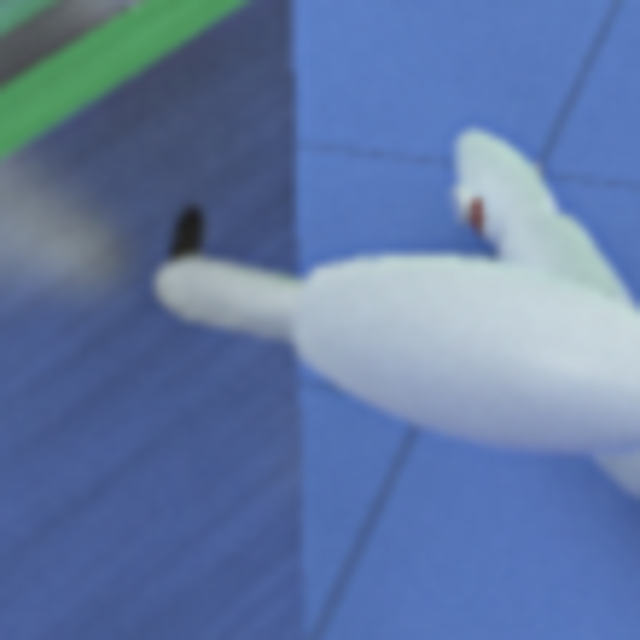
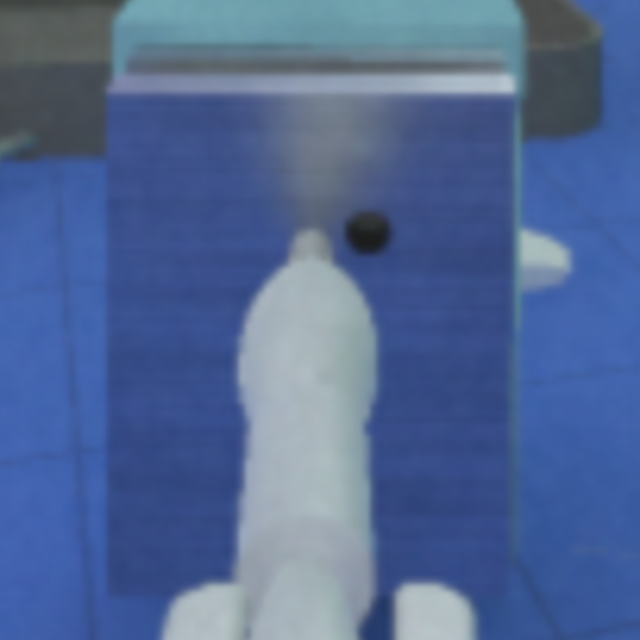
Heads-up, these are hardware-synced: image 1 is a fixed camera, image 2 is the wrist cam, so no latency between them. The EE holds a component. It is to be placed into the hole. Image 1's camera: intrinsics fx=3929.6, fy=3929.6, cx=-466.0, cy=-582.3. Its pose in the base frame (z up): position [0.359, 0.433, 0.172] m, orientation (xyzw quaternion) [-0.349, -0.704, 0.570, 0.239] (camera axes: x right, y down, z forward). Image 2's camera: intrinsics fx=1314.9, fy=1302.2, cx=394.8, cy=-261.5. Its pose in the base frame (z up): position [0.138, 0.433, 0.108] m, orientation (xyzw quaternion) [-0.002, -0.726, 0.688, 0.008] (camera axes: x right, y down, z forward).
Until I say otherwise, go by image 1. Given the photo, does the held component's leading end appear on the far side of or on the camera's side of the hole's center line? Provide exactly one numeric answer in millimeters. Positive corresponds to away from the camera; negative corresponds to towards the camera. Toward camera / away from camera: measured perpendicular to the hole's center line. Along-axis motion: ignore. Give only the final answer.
-4.9
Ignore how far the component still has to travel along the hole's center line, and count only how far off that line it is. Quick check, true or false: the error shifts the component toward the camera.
True
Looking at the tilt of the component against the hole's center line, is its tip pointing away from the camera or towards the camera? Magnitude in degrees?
towards, 1°
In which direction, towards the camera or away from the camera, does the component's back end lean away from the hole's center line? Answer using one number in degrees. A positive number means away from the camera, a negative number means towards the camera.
1
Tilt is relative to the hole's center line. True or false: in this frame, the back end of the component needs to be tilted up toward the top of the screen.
False
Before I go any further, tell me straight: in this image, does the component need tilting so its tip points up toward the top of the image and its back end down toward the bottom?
Yes
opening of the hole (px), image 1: (188, 239)
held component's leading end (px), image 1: (165, 282)
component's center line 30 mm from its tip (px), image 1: (579, 372)
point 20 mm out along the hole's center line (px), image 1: (448, 310)
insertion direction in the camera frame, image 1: [-0.76, -0.11, 0.64]
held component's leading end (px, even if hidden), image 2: (310, 243)
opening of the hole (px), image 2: (368, 233)
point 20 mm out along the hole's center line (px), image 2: (366, 329)
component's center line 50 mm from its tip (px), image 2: (305, 548)
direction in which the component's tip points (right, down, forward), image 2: [-0.06, -0.01, 1.00]
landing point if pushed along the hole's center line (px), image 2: (311, 236)
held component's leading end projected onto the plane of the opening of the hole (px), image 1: (143, 276)
